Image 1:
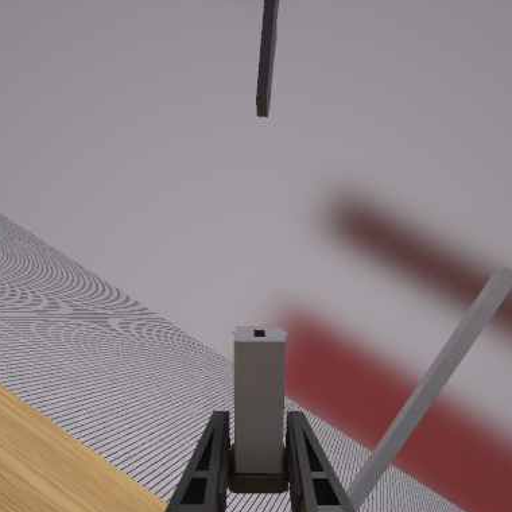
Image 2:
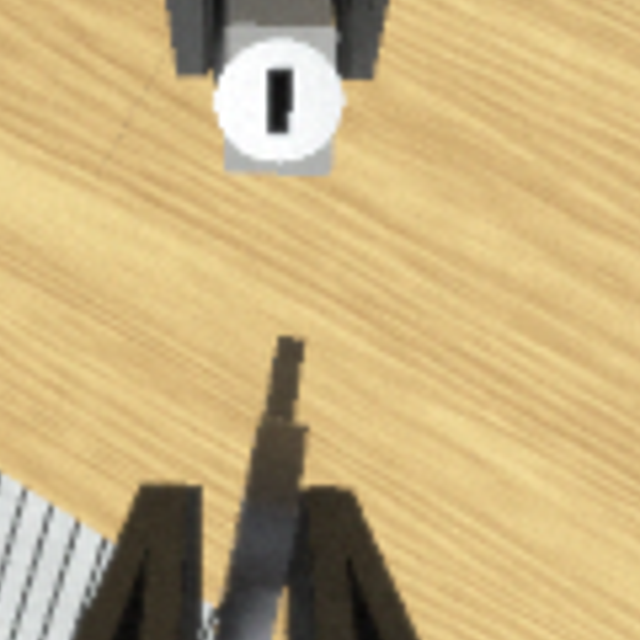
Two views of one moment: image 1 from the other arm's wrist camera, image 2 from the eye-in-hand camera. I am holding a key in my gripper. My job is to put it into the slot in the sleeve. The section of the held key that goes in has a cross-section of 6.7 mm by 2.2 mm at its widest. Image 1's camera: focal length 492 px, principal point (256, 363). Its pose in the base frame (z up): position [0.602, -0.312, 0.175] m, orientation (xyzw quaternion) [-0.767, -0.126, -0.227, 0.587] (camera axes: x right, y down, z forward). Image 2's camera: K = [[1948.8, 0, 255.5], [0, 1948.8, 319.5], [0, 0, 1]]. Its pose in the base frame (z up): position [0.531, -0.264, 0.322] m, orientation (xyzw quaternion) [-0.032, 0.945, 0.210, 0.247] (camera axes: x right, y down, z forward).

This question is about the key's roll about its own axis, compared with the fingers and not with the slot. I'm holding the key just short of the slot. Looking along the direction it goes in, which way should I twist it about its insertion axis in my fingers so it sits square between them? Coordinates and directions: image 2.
Counterclockwise

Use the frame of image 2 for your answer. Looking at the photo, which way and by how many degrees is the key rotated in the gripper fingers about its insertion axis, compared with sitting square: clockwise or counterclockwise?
clockwise, 10°

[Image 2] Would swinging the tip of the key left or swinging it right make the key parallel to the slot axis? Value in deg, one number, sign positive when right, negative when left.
-4

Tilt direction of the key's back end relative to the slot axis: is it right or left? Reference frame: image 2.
Left

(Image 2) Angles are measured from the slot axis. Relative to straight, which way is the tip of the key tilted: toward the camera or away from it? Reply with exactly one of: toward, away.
away

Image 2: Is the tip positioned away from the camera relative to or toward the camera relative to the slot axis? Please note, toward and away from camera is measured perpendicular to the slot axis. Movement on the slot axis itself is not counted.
Away

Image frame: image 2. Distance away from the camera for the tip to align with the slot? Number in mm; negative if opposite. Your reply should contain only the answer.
-7.0
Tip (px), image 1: (262, 116)
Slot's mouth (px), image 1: (259, 333)
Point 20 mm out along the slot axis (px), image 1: (260, 242)
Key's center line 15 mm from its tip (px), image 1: (269, 35)
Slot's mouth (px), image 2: (279, 101)
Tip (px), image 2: (286, 362)
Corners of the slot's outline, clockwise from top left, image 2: (268, 67), (293, 67), (291, 135), (266, 134)
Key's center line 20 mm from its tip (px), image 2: (269, 464)
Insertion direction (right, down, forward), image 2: [-0.01, -0.41, 0.91]
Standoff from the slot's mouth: 45.9 mm
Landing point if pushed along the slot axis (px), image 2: (275, 167)
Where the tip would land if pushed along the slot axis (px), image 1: (259, 326)
